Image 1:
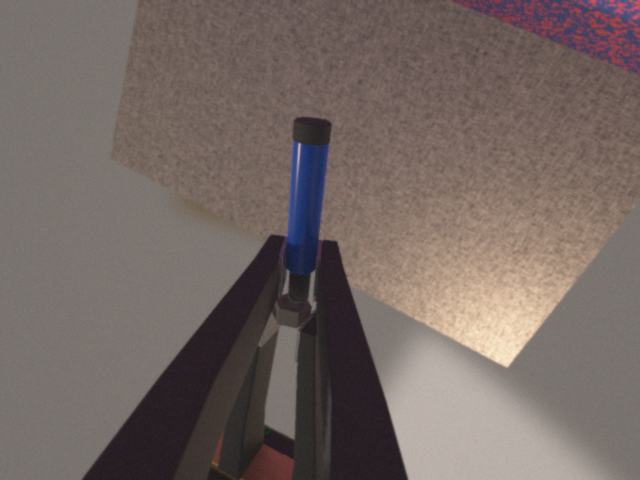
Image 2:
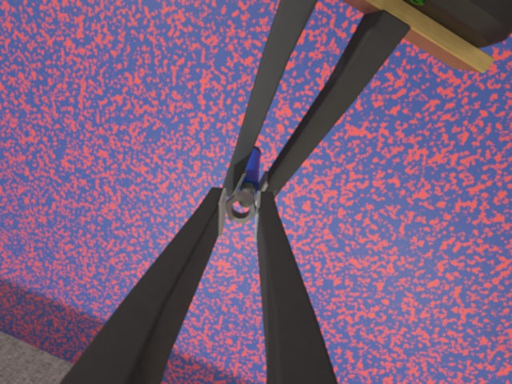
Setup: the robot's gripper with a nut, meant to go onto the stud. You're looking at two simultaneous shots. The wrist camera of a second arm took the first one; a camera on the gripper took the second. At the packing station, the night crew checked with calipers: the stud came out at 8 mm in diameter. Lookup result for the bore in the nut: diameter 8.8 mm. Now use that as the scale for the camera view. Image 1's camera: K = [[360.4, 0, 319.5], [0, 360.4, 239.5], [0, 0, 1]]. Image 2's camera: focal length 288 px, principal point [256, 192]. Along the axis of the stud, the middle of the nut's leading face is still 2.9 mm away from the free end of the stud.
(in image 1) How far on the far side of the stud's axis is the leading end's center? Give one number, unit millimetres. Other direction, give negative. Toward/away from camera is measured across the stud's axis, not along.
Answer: 0.8
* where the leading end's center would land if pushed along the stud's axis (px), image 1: [293, 295]
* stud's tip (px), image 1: [298, 297]
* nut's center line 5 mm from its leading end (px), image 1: [291, 313]
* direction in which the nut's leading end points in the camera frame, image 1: [0.16, -0.93, -0.34]
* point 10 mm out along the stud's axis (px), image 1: [296, 318]
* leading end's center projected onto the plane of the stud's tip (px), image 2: [242, 200]
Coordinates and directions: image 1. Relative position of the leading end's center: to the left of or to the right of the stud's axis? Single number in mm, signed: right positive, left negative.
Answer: -1.7
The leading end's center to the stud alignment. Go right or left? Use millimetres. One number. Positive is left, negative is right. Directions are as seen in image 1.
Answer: -1.7
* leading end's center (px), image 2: [241, 204]
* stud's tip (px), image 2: [246, 201]
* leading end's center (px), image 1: [293, 301]
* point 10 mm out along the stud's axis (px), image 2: [244, 212]
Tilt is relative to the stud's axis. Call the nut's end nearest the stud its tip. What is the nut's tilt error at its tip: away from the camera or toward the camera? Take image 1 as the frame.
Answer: The tip is off by 8° away from the camera.
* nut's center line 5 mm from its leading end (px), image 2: [240, 208]
